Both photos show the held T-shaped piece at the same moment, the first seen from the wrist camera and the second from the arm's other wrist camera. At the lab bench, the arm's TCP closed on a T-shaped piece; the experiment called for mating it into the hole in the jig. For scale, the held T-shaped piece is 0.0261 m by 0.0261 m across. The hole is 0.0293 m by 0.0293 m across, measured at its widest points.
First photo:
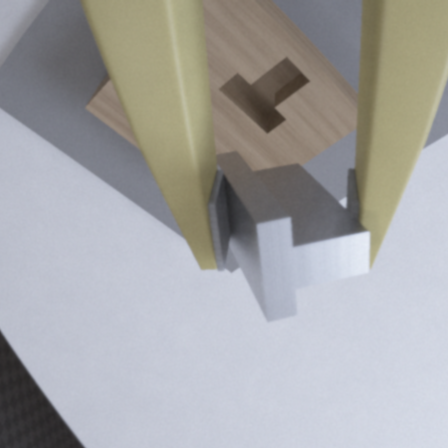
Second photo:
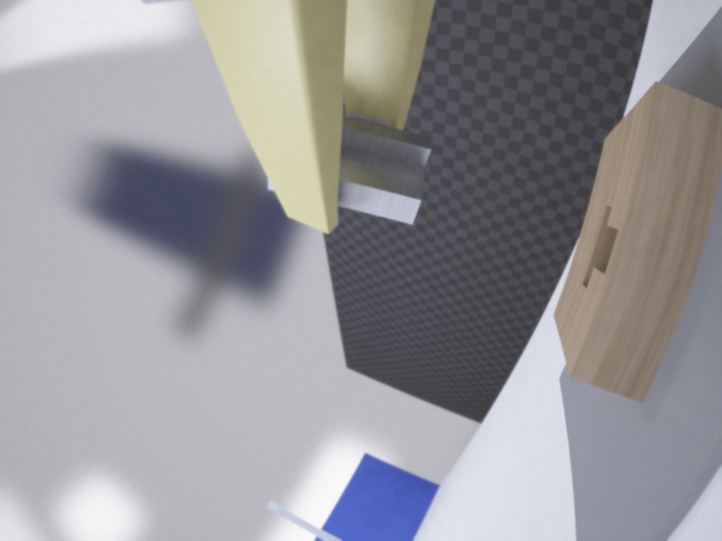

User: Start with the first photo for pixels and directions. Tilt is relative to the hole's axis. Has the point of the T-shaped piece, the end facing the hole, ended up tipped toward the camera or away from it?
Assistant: Away from it
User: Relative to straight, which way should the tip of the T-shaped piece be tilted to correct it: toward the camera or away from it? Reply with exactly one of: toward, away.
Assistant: toward
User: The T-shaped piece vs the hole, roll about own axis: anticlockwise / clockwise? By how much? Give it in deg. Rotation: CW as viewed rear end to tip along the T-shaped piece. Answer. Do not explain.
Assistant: clockwise, 39 degrees
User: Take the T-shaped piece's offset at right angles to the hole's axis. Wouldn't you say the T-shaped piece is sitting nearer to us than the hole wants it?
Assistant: No
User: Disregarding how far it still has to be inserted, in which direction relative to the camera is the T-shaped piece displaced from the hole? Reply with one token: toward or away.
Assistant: away
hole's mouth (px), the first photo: (270, 90)
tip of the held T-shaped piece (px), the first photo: (258, 187)
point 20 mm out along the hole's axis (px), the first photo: (270, 112)
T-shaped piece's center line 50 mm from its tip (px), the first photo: (316, 263)
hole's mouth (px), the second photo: (602, 247)
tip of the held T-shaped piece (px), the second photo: (419, 187)
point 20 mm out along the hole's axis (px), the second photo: (545, 227)
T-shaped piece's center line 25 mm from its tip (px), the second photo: (350, 170)
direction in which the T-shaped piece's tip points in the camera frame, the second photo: [0.97, 0.24, 0.01]
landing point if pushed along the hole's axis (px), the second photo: (600, 245)
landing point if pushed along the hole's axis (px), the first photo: (262, 96)
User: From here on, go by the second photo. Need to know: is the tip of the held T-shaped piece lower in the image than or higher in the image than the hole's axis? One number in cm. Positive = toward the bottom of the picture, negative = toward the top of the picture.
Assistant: -0.02
